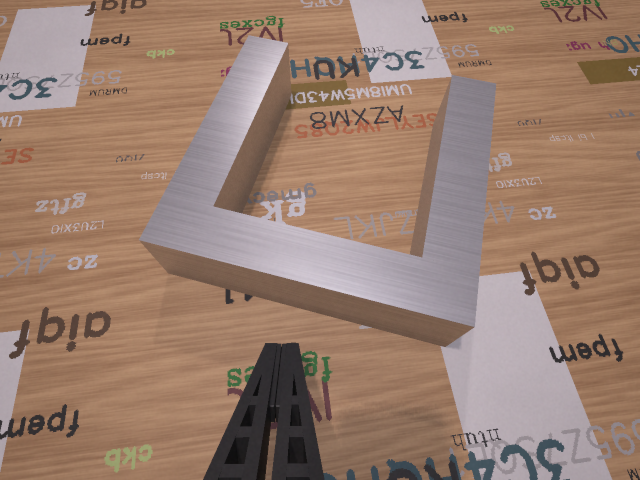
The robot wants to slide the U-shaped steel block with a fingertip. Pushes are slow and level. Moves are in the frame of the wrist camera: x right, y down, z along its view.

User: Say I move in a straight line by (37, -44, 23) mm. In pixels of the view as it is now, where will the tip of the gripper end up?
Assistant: (384, 219)

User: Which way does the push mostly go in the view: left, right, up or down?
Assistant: up

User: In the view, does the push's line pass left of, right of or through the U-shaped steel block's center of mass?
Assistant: Right of it

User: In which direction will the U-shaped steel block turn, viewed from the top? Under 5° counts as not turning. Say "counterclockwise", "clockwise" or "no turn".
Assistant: counterclockwise
